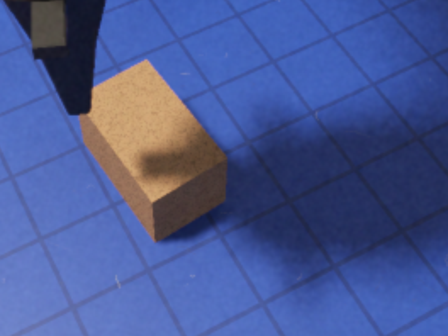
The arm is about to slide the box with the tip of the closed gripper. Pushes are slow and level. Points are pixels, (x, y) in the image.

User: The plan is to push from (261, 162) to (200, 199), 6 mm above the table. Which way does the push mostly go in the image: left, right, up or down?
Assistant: left

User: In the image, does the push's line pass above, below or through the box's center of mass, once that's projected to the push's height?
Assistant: Below it

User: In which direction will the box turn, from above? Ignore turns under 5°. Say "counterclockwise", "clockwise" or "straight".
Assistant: clockwise
